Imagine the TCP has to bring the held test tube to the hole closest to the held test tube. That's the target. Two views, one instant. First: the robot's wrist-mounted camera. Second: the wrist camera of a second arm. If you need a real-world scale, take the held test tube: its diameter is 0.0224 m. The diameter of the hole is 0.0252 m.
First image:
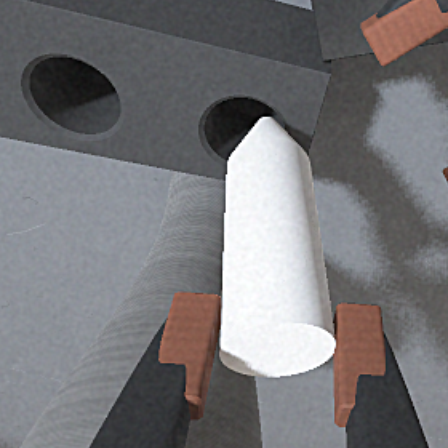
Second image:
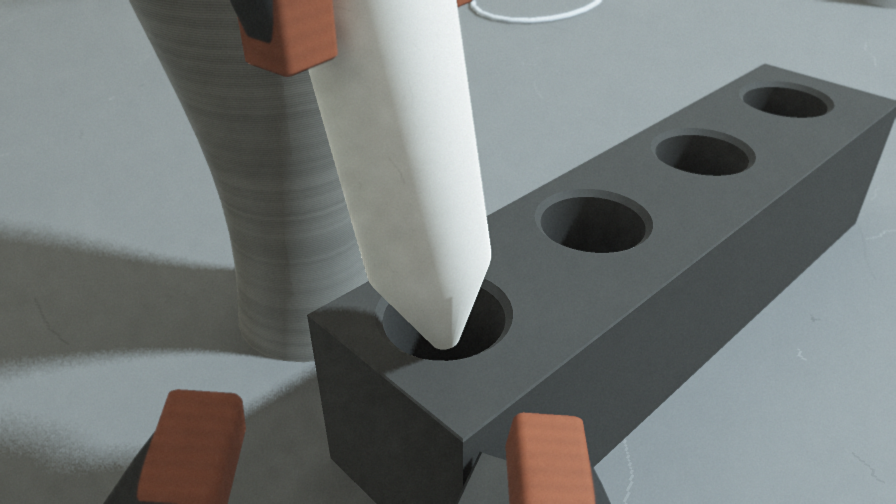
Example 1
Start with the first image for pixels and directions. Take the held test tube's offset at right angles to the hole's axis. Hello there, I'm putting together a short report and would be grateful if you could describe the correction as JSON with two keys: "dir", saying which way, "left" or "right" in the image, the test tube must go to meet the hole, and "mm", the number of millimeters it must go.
{"dir": "left", "mm": 5.7}
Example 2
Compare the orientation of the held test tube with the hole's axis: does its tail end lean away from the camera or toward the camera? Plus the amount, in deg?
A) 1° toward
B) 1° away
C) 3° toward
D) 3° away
D
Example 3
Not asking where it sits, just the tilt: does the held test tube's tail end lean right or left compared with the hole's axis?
Right
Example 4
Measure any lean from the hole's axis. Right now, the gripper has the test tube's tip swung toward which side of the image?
Left
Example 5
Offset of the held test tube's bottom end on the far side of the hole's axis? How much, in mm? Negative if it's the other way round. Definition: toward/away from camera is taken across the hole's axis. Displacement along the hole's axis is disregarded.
-6.5
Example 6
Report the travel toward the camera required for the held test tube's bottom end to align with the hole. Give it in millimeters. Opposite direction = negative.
-6.5
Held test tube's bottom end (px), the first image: (267, 124)
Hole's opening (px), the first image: (244, 136)
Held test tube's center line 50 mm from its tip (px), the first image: (273, 259)
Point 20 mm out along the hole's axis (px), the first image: (235, 177)
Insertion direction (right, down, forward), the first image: [0.00, -0.66, 0.75]
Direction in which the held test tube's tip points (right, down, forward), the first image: [-0.11, -0.72, 0.68]
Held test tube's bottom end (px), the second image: (445, 338)
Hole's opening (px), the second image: (443, 312)
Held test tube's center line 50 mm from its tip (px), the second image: (396, 108)
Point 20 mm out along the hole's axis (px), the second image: (442, 231)
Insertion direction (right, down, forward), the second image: [0.01, 0.81, 0.59]
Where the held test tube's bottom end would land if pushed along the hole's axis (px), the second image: (445, 341)
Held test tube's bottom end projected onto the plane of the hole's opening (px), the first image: (267, 123)
